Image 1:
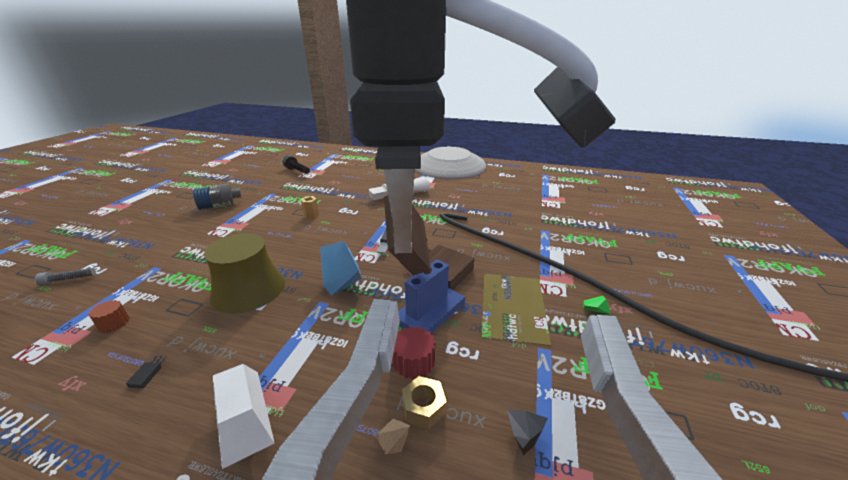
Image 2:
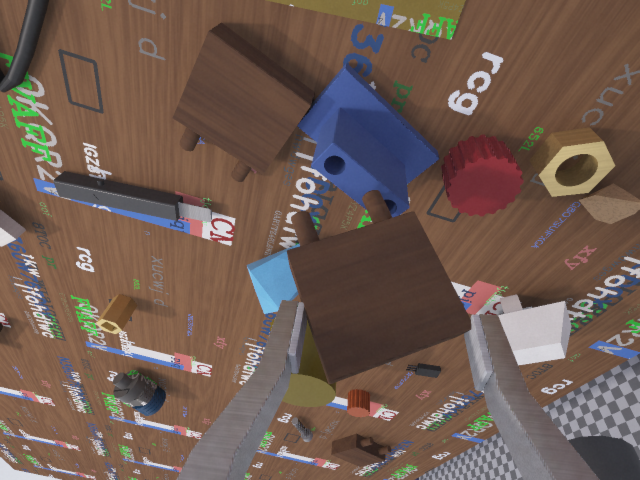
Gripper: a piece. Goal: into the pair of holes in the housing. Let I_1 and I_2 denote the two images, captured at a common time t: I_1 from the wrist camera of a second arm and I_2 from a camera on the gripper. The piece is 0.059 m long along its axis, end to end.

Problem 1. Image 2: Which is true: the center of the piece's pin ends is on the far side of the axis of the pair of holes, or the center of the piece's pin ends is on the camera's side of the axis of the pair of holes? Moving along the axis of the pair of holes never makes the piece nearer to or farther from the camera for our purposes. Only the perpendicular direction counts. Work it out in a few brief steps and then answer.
Image 2: leading end at (335, 205), pair of holes at (361, 187)
Image 1: leading end at (425, 255), pair of holes at (427, 273)
Let g be the gap along the axis, d the offset away from image 2's camera, and s the offset to the right in image 2
s ≈ -9.3 mm
In image 2 it looks 7.0 mm out along the axis: 0.55 g + 0.83 d + 0.05 s = 7.0
In image 1 it looks 14.4 mm out along the axis: 0.8 g + 0.01 d - 0.6 s = 14.4
Solving: g = 11.0 mm, d = 1.7 mm
So: Far side
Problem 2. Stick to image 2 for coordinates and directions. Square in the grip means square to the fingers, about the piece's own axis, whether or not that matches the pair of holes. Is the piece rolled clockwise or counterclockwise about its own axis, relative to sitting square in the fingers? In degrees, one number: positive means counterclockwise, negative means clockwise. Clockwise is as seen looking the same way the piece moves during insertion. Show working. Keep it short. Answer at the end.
Across its leading end, its midline runs from (290, 218) to (378, 192)
Square in the fingers, that would run from (291, 220) to (379, 189)
So it's rolled about 6° clockwise
So: -6
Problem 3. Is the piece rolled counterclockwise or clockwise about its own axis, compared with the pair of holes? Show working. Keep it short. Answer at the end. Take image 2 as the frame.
Across its leading end, its midline runs from (290, 218) to (378, 192)
Matched to the pair of holes, that would run from (301, 198) to (364, 210)
So it's rolled about 42° counterclockwise
So: Counterclockwise
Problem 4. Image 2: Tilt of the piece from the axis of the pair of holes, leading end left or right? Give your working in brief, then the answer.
Leading end at (335, 205)
50 mm back along its center line: (388, 331)
If it were straight, that would be at (320, 311)
The difference has a component of 73.4 px right
At about 3.35 px/mm, that's 73.4 / 3.35 = 21.9 mm
Its back end leans asin(21.9 / 50) = 26° that way, so its leading end points left
So: Left
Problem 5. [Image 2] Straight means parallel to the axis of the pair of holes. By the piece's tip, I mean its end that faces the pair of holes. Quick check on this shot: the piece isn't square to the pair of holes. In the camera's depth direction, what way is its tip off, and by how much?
Toward the camera, 24°
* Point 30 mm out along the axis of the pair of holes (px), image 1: (427, 242)
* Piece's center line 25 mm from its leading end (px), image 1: (413, 241)
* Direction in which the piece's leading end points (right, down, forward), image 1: [0.38, 0.48, 0.79]
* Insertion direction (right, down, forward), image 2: [0.12, -0.66, 0.74]
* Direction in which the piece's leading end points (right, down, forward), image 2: [-0.33, -0.86, 0.40]
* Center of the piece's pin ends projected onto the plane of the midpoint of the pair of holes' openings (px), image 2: (338, 188)
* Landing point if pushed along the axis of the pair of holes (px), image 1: (425, 266)
